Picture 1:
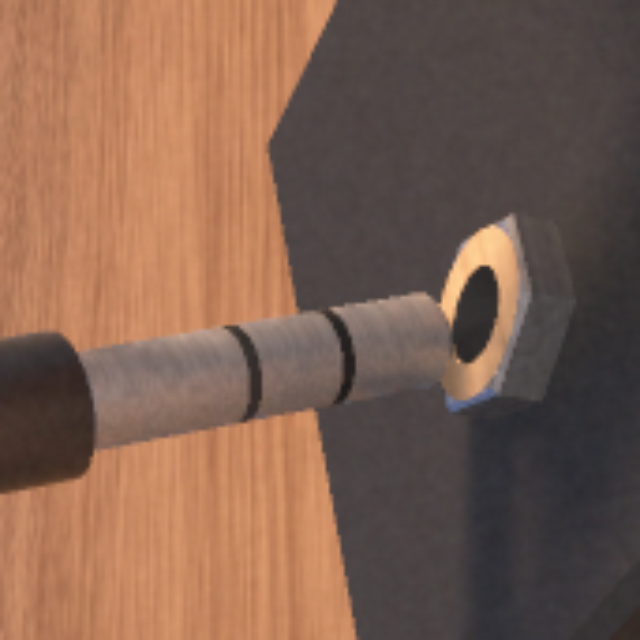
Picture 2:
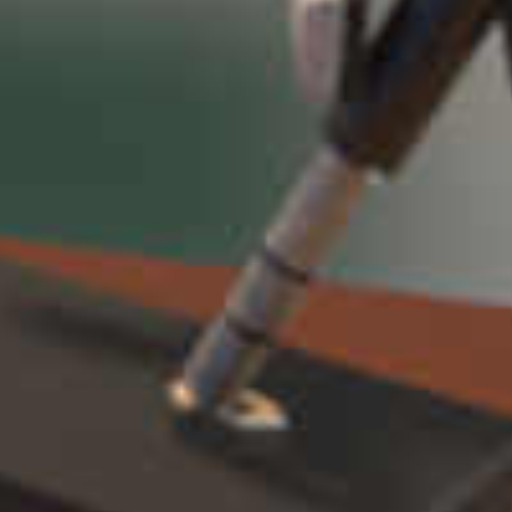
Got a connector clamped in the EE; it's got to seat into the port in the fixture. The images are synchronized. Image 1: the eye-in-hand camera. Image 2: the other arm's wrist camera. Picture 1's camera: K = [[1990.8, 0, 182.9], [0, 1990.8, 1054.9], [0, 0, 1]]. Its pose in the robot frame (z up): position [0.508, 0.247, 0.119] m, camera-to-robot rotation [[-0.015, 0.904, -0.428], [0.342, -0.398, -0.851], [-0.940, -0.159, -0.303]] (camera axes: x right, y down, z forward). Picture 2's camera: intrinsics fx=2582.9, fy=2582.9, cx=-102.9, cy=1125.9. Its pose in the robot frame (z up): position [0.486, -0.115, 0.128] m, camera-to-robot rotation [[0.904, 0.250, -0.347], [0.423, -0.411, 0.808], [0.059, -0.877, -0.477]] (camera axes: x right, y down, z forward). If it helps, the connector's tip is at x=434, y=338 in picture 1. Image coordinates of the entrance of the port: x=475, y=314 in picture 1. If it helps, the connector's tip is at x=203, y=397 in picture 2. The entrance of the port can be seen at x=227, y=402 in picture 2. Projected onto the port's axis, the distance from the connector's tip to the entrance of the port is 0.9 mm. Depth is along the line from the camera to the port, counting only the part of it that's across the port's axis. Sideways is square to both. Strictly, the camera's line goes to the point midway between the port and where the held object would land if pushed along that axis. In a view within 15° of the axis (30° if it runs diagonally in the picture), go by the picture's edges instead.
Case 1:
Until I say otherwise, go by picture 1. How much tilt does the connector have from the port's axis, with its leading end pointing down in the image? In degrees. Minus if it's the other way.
-16

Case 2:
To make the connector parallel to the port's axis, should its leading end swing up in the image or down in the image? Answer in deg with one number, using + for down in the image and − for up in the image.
16

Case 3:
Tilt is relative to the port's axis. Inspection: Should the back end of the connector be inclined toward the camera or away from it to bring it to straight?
The back end should be inclined 11° away from the camera.

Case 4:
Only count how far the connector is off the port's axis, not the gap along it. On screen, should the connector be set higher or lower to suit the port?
higher

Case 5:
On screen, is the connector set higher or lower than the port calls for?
lower

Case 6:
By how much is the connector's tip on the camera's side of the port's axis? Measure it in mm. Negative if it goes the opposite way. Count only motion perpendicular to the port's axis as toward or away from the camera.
-3.9

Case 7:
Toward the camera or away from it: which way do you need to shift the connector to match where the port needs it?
Toward

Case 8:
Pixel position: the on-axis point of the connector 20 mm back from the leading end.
x=193, y=382

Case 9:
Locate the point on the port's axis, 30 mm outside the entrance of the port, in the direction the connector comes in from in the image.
x=65, y=238

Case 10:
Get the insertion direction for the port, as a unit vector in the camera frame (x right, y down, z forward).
[0.93, 0.03, 0.36]

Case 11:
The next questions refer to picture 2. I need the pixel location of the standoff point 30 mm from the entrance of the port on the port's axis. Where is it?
x=302, y=112

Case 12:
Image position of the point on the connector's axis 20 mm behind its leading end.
x=304, y=235

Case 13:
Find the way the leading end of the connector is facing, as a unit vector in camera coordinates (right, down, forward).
[-0.44, 0.64, 0.63]

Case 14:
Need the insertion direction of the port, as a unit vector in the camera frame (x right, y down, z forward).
[-0.19, 0.83, 0.52]

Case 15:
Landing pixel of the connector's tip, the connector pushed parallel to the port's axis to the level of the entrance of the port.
x=201, y=405

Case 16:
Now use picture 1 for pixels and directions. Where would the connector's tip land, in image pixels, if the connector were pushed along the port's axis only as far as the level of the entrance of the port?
x=445, y=340

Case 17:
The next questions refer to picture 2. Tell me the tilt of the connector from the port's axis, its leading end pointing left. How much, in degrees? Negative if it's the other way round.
17
